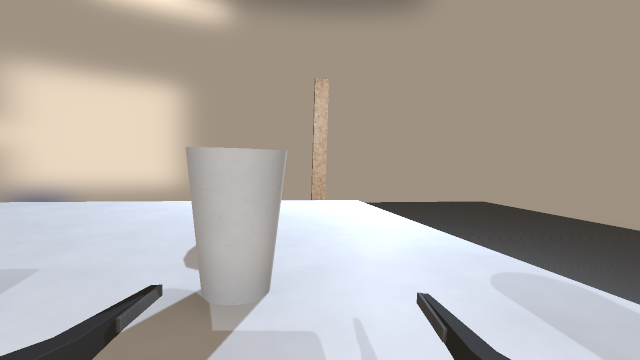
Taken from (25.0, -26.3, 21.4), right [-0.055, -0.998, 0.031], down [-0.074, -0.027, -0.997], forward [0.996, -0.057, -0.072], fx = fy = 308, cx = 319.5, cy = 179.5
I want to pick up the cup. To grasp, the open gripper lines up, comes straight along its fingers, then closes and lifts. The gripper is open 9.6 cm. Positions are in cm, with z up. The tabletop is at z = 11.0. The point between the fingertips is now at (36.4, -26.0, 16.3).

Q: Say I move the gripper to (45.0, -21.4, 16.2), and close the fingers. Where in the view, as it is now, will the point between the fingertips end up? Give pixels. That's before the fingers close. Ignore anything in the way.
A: (224, 234)

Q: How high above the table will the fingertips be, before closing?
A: 5.2 cm

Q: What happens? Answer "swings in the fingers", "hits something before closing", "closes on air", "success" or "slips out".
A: closes on air

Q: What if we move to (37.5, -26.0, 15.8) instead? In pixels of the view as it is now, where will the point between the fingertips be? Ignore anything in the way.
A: (290, 293)

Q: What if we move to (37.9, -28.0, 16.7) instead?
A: (338, 266)

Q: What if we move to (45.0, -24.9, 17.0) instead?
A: (279, 223)

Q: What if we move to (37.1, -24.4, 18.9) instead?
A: (252, 220)

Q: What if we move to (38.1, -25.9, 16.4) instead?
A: (290, 273)

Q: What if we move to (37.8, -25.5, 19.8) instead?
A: (281, 196)
